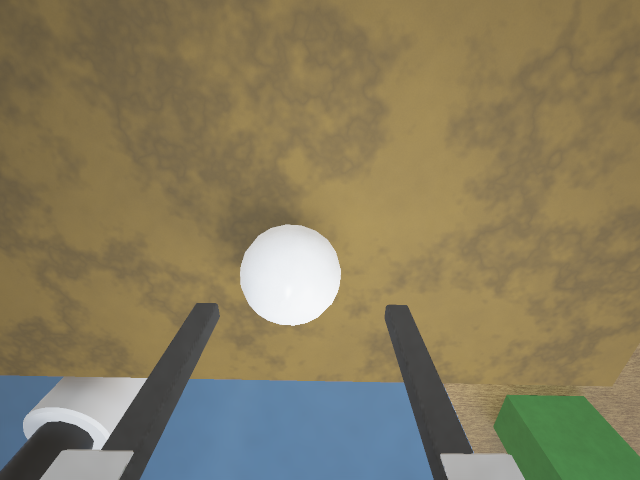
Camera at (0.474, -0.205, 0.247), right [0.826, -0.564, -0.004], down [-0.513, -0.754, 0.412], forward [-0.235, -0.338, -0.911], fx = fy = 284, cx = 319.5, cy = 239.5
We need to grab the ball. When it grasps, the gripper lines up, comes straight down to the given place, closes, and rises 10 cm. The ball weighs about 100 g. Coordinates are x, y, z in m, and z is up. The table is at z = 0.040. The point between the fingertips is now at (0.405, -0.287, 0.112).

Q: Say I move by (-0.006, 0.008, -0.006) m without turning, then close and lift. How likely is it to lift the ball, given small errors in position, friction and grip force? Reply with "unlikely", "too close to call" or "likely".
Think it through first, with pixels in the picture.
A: Open fingertips: (206, 299) and (368, 300)
Their height above the table: 0.066 m
Way in: clear.
The fingers overlap it by 0.003 m from their tips.
They meet a corner or a slope.
That's too steep for friction to hold.
Answer: unlikely

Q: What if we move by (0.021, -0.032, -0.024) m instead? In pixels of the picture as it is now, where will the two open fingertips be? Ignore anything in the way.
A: (285, 305) and (426, 306)

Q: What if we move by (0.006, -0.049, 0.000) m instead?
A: (279, 356) and (430, 358)
